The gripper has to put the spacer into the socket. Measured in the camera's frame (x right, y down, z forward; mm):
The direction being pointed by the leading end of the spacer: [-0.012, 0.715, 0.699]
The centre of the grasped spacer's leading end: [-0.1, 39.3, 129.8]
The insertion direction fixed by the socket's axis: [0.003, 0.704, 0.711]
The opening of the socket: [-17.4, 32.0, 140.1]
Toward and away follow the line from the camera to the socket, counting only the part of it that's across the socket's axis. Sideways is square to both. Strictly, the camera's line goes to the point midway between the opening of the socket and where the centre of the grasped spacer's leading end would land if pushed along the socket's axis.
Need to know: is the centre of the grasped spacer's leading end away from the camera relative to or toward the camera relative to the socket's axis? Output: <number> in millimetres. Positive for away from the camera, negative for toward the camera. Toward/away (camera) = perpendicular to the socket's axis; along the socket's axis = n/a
-15

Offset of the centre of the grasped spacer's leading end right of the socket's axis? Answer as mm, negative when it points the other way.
16

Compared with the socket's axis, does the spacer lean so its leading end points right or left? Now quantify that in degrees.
Left, 1°

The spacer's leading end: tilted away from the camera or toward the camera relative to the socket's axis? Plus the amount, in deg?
Toward, 1°
